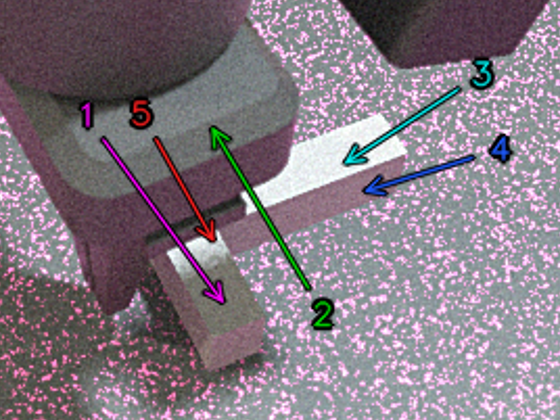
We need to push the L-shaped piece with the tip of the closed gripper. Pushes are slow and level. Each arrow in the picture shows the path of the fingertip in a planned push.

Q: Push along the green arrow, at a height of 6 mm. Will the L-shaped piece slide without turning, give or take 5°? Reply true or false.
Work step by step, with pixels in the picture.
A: The push goes from [308, 288] to [213, 129].
In the picture, it goes mostly up.
The center of mass is at [256, 224]. Projected to the push's height, it's at [255, 232].
The push's line passes right of the center of mass.
Pushing up, right of the center of mass, turns it counterclockwise.
Answer: false
